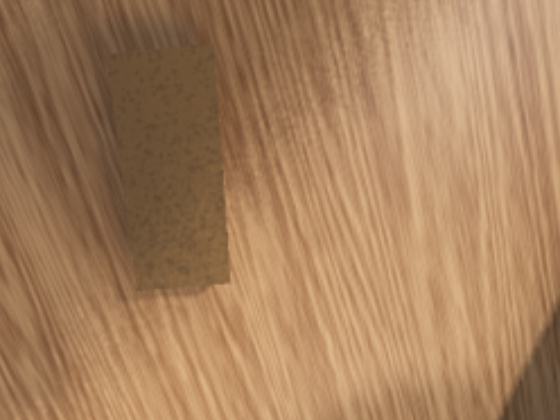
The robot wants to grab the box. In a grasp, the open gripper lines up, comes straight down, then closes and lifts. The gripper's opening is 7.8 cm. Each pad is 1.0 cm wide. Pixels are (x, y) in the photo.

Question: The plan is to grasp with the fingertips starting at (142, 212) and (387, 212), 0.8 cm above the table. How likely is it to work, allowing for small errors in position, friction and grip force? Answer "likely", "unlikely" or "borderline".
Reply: borderline
